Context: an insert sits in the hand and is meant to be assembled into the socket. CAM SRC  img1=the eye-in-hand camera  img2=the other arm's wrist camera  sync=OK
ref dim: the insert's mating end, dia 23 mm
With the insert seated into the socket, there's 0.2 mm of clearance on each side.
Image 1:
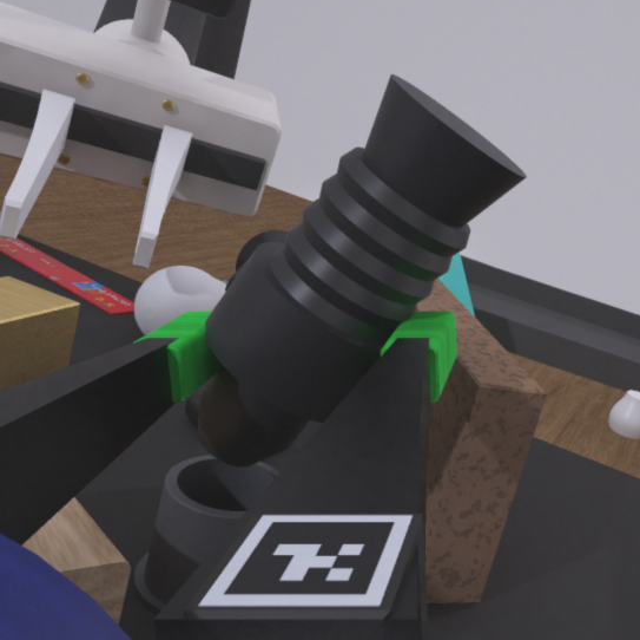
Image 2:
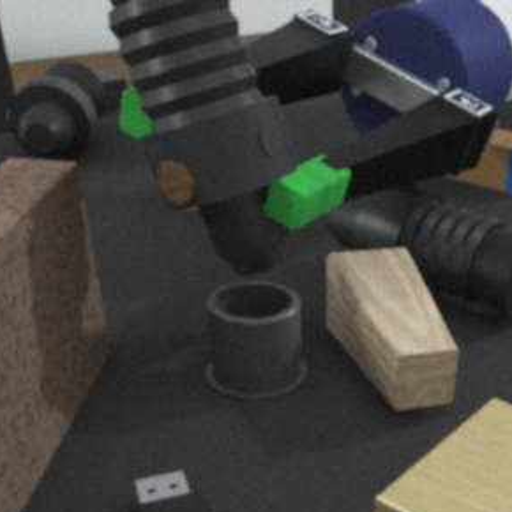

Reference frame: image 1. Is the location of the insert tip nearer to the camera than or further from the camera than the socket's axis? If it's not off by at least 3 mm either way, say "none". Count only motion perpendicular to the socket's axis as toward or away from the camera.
none
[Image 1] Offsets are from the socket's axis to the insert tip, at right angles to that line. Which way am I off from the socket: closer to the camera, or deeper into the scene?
Closer to the camera.
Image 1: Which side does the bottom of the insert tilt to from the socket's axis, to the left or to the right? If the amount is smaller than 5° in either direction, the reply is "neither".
left
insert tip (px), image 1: [228, 444]
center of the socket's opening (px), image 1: [231, 483]
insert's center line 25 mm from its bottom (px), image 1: [289, 360]
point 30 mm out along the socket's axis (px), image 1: [259, 366]
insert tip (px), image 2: [262, 266]
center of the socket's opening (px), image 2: [253, 300]
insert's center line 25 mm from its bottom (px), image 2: [232, 182]
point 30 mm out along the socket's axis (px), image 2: [248, 204]
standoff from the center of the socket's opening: 0.0107 m
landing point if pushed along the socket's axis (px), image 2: [263, 298]
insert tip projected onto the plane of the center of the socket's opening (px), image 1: [218, 486]
